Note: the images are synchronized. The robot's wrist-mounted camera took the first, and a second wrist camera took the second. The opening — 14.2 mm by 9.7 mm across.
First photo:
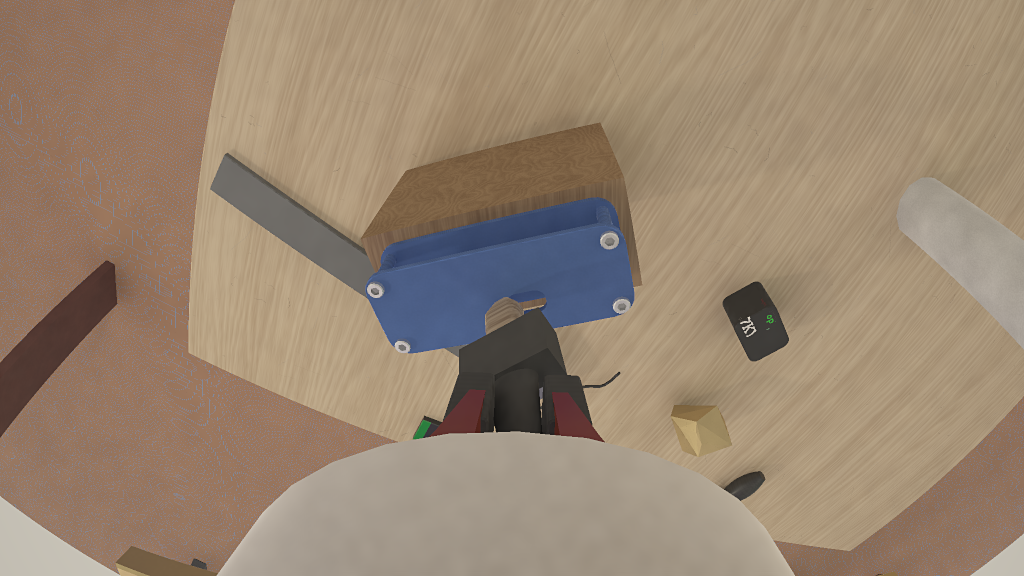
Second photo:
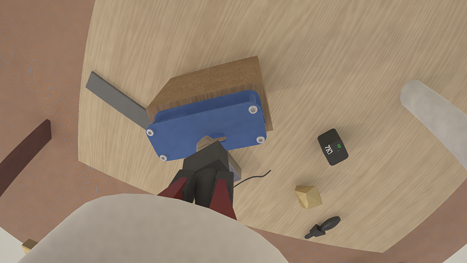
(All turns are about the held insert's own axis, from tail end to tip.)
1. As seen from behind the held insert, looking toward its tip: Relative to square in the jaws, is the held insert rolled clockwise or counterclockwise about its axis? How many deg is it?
31.7 degrees counterclockwise
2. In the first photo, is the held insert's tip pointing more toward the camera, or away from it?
Away
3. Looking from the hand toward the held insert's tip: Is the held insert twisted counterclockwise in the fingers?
Yes
